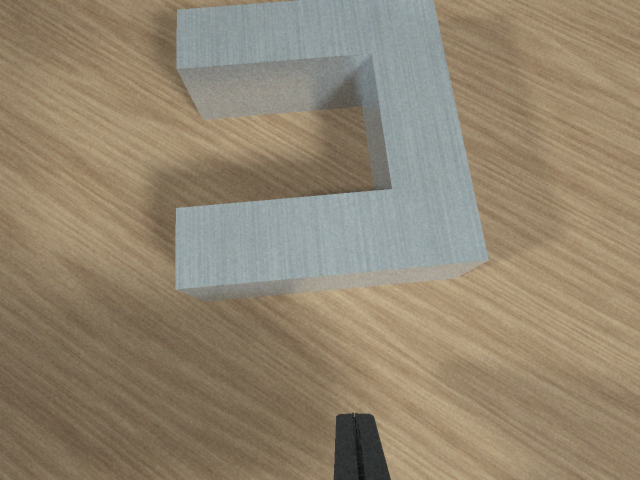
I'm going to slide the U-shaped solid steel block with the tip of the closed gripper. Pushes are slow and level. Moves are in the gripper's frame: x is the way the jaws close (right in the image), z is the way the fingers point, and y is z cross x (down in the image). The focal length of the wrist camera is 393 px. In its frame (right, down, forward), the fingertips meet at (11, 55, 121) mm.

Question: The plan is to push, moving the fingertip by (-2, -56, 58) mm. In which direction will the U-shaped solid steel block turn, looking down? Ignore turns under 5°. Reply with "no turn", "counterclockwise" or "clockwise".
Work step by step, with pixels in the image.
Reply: The push goes from (354, 418) to (340, 177).
In the image, it goes mostly up.
The center of mass is at (337, 144). Projected to the push's height, it's at (339, 129).
The push's line passes through the center of mass.
Pushing up, through the center of mass, slides it with almost no turn.
Answer: no turn
